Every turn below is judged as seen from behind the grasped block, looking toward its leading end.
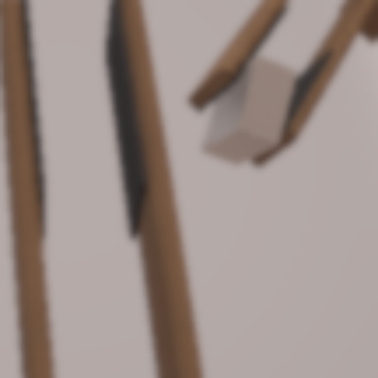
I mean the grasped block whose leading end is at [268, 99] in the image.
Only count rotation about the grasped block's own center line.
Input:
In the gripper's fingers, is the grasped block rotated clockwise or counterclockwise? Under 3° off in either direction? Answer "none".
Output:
Clockwise
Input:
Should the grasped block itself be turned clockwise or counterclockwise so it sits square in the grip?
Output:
Counterclockwise
